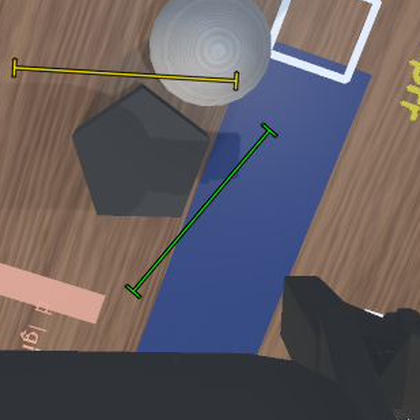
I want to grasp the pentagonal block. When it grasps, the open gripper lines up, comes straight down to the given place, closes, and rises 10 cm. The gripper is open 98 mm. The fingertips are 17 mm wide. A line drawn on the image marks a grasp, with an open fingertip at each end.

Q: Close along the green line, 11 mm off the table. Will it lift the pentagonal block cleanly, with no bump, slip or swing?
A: No.
